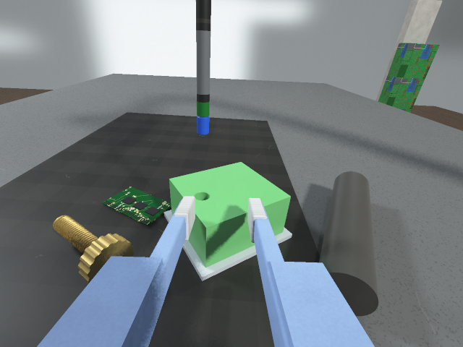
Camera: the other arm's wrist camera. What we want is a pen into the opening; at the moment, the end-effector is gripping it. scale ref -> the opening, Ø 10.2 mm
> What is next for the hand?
It's lined up and straight, so guide it straight in.
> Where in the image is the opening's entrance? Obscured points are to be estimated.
(202, 195)
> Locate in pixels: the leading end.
(203, 133)
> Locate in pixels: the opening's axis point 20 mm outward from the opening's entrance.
(202, 170)
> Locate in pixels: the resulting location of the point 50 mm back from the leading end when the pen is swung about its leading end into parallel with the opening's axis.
(203, 38)
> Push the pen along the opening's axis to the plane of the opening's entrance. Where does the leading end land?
(202, 194)
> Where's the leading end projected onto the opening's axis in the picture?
(202, 134)
